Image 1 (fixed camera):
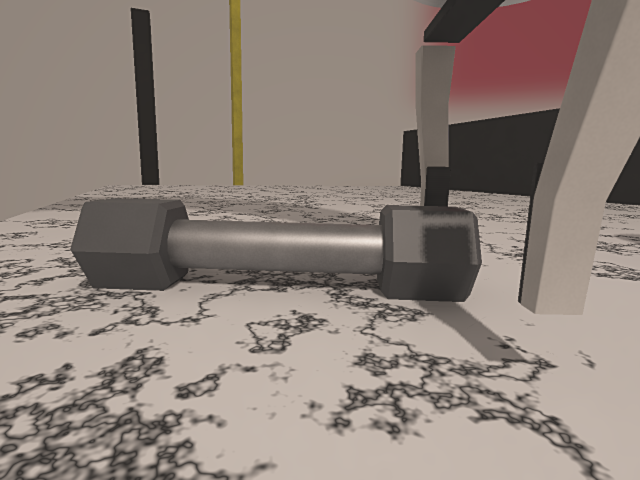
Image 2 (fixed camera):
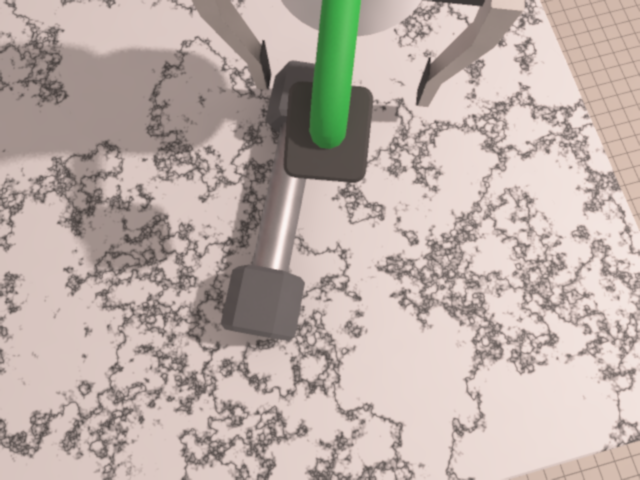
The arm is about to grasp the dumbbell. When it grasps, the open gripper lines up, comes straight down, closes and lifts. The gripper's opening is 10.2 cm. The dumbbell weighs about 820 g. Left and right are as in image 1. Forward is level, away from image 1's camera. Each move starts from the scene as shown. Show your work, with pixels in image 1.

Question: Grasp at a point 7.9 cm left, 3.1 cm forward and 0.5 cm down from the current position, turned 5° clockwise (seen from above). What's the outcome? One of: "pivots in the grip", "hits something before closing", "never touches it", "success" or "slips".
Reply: Open fingertips: [258, 280] and [298, 234]
Their height above the table: 1.8 cm
Way in: clear.
The fingers overlap it by 1.5 cm from their tips.
Width at the pads: 2.4 cm
Once gripped, the pads press on it head-on.
Weight: about 820 g
Center of mass: [278, 246], 0.3 cm horizontally from the middle of where it's gripped
The pads can hold that.
Answer: success

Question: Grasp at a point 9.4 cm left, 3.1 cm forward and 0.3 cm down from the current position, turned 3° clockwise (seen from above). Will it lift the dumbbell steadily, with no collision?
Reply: Open fingertips: [223, 275] and [273, 231]
Their height above the table: 2.0 cm
Way in: clear.
The fingers overlap it by 1.3 cm from their tips.
Width at the pads: 2.3 cm
Once gripped, the pads press on it head-on.
Weight: about 820 g
Center of mass: [278, 246], 1.2 cm horizontally from the middle of where it's gripped
The pads can hold that.
Answer: Yes.

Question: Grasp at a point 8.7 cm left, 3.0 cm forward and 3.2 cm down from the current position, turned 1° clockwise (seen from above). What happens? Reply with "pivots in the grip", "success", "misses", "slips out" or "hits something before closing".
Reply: Open fingertips: [247, 353] and [282, 277]
Their height above the table: -1.0 cm
Way in: a finger hits the table at [229, 331].
Answer: hits something before closing
